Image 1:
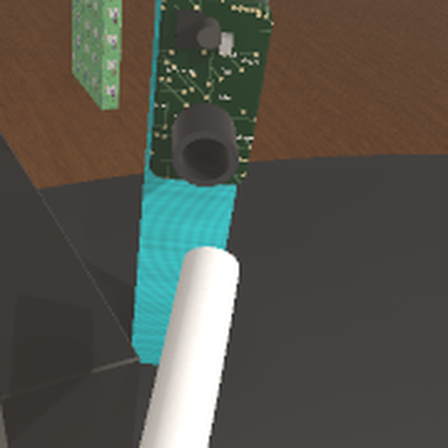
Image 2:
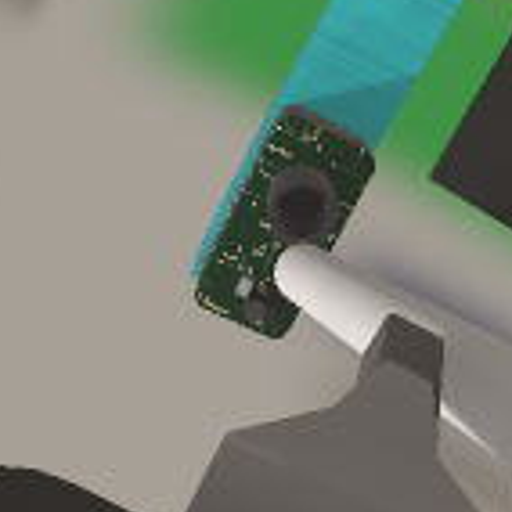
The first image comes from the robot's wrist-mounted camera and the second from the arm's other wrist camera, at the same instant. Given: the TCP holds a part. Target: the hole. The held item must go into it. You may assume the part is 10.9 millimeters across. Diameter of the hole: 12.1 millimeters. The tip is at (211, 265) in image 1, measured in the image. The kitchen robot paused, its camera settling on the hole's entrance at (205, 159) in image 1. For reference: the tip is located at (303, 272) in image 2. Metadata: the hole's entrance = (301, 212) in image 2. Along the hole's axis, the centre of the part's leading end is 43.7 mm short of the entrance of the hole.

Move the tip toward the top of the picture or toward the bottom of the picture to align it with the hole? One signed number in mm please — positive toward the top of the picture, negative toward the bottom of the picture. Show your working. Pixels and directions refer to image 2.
Tip at (303, 272), hole at (301, 212)
Gap along the axis ≈ 43.7 mm
Pushed straight in, it lands at (299, 216)
Its miss has a component of 4.5 px toward the bottom of the picture
Scale that way ≈ 4.23 px/mm
Offset = 4.5 / 4.23 = 1.1 mm
=> 1.1
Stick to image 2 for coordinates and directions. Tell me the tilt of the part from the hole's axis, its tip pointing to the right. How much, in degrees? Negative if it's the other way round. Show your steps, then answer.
Tip at (303, 272)
50 mm back along its center line: (392, 328)
If it were straight, that would be at (311, 379)
The difference has a component of 84.7 px to the right
At about 7.24 px/mm, that's 84.7 / 7.24 = 11.7 mm
Its back end leans asin(11.7 / 50) = 14° that way, so its tip points to the left
=> -14
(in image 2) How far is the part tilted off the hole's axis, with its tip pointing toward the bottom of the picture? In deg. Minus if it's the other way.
7
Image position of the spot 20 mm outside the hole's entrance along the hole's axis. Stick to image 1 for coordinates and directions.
(207, 203)
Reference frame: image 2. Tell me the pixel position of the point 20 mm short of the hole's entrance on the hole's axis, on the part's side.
(303, 234)
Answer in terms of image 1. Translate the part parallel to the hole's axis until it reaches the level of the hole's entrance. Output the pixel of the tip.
(206, 155)
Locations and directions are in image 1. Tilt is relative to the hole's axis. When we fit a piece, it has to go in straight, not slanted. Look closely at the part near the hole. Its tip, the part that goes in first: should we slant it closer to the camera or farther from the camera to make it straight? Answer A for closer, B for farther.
B
